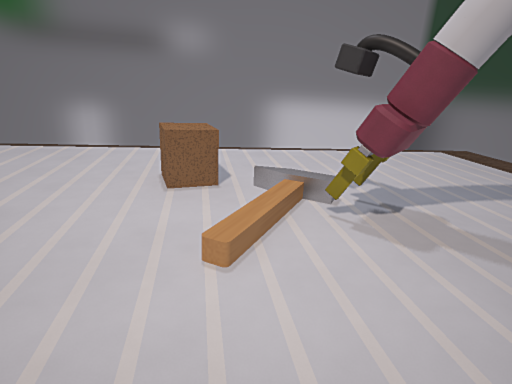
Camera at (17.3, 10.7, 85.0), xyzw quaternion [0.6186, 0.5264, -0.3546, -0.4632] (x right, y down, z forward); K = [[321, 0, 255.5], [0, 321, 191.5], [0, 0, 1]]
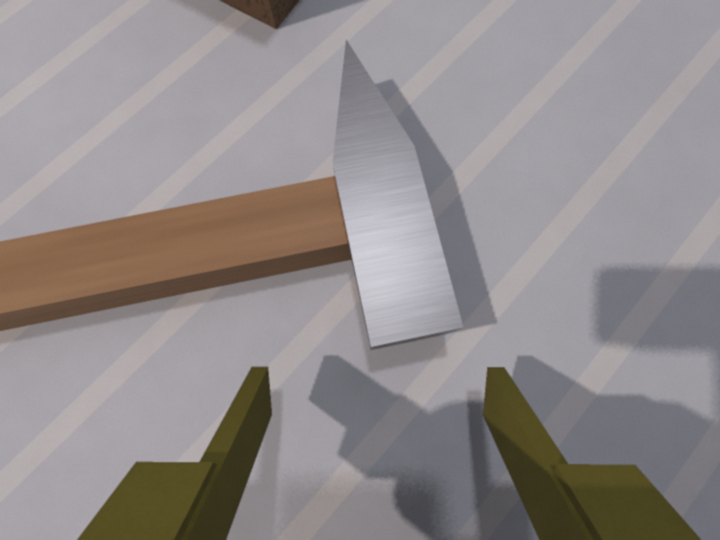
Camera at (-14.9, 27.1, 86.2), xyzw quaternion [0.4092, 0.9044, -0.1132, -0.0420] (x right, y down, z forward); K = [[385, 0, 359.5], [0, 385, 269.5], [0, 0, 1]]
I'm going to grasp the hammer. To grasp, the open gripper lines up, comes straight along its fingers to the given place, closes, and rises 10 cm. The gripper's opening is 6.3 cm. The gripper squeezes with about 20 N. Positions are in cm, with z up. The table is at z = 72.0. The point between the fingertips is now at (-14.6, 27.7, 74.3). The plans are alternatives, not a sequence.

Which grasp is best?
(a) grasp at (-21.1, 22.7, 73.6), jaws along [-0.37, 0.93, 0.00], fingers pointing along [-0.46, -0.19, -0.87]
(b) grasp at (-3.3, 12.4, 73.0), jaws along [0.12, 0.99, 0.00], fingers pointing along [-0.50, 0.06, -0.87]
(a)

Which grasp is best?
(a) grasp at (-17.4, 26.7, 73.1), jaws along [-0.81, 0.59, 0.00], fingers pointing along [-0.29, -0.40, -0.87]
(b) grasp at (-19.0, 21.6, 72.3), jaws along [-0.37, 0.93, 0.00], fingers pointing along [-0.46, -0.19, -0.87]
(a)

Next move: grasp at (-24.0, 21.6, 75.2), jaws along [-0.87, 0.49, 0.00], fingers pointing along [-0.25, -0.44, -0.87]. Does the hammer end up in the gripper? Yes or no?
No

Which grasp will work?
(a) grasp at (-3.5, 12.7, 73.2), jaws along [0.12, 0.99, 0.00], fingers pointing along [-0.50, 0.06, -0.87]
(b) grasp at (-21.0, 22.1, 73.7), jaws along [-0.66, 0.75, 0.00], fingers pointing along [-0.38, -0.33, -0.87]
(b)

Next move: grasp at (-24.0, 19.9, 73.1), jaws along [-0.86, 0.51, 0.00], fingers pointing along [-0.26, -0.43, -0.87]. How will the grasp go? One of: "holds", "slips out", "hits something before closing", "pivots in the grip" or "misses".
pivots in the grip

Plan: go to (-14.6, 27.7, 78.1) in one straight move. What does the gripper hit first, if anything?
Nothing

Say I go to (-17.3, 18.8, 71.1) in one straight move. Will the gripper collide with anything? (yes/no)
yes

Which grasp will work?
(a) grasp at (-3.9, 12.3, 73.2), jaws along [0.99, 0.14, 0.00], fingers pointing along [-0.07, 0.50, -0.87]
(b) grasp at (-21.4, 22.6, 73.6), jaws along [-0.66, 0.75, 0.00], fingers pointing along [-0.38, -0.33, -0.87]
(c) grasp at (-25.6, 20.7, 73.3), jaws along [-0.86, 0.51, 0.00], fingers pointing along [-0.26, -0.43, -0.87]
(b)
